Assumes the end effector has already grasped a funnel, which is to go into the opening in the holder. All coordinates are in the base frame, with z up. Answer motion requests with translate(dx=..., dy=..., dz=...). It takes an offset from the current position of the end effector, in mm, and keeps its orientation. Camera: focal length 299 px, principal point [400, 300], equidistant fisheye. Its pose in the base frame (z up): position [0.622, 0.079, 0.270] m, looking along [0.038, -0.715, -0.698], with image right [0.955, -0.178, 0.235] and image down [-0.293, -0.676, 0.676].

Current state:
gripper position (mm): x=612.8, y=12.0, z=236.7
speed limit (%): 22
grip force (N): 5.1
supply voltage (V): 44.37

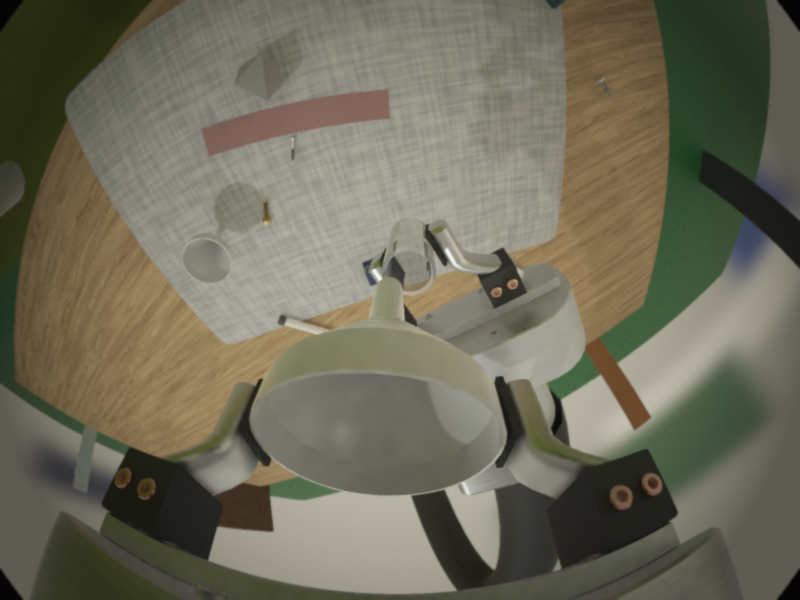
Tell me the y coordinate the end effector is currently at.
12.0 mm

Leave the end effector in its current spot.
translate(dx=0.0, dy=0.0, dz=0.0)

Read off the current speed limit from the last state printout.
22%
